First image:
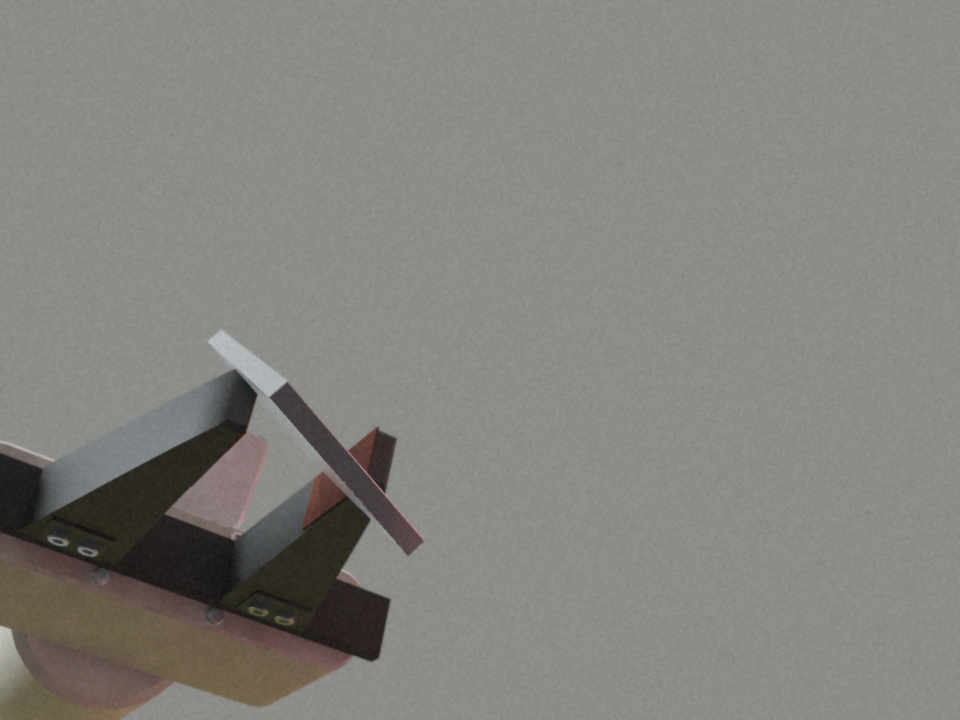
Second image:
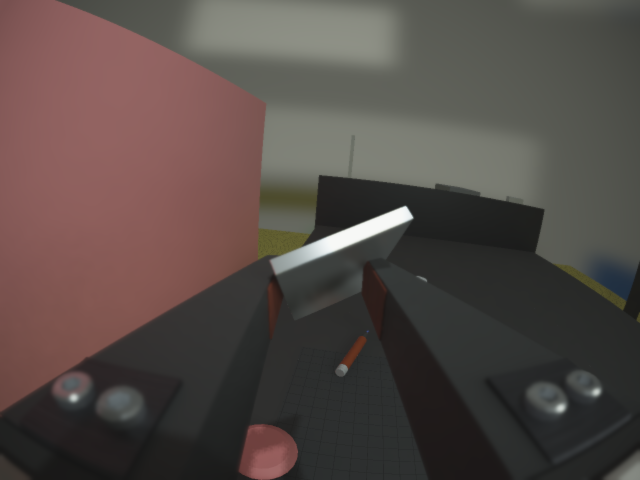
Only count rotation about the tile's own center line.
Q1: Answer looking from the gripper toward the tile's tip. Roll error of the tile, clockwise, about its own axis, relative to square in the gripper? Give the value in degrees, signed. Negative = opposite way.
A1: -25
